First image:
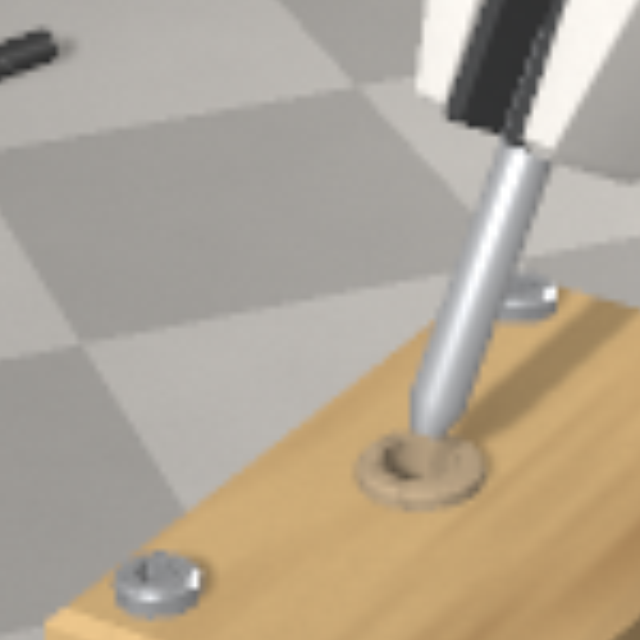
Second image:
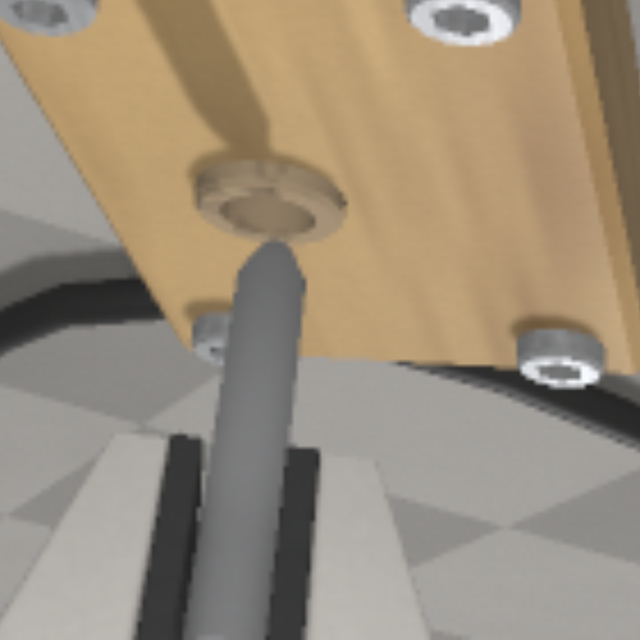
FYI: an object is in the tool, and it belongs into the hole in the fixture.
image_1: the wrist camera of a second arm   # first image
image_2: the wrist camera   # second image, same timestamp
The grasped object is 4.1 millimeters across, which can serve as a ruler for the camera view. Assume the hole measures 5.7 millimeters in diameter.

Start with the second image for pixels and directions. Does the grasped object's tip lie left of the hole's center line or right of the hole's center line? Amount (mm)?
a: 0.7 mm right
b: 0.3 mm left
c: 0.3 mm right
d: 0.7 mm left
a
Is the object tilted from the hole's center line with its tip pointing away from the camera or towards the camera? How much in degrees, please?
29.5° away
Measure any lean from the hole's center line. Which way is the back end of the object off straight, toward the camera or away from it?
Toward the camera, by 29.5°.
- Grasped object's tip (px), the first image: (426, 433)
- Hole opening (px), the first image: (420, 459)
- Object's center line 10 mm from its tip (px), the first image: (474, 298)
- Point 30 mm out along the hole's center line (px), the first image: (409, 67)
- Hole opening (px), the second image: (267, 216)
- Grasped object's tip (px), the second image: (274, 256)
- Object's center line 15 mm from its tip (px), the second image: (250, 440)
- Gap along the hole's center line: 2.4 mm
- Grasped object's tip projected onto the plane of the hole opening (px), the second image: (279, 218)
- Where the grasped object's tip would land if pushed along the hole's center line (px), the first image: (426, 463)
